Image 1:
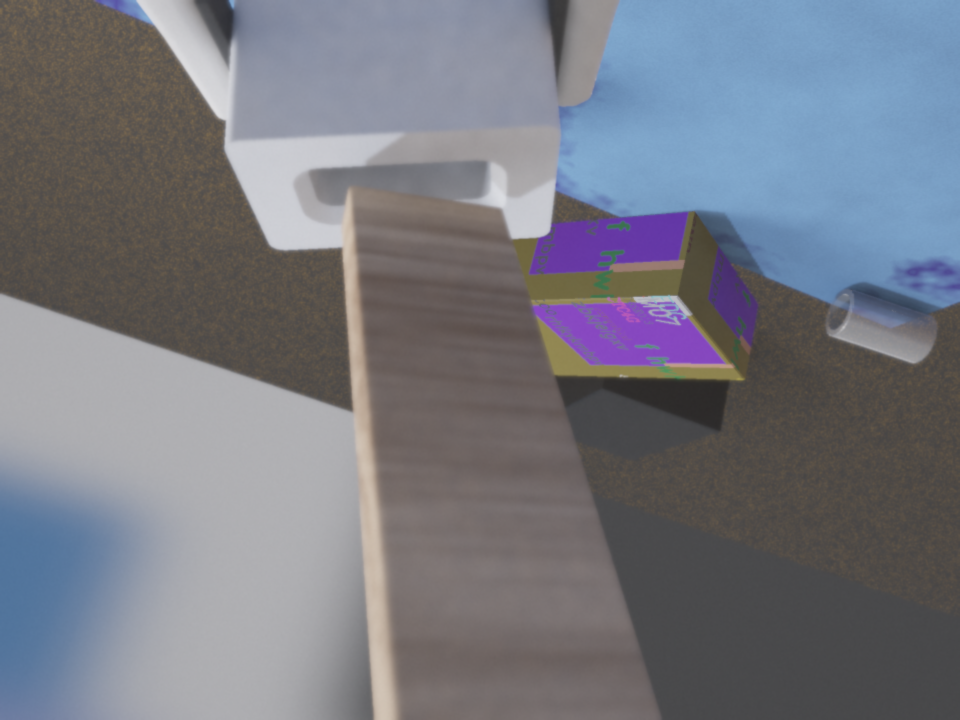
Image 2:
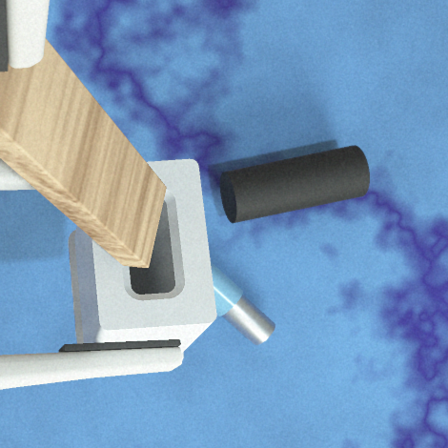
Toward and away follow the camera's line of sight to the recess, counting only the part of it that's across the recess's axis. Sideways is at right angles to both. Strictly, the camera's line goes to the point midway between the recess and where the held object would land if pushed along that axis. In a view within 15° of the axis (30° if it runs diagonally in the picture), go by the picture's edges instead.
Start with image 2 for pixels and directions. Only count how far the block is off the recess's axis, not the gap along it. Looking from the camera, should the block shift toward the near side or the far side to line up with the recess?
Near side
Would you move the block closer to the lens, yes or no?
Yes
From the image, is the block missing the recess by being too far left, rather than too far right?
Yes
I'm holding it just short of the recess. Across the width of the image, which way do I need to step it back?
To the right.
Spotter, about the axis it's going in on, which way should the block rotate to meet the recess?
Counterclockwise
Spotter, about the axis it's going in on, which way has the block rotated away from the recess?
Clockwise
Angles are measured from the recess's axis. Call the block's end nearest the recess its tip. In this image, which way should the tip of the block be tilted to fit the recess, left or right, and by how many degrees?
Left, 26.4 degrees
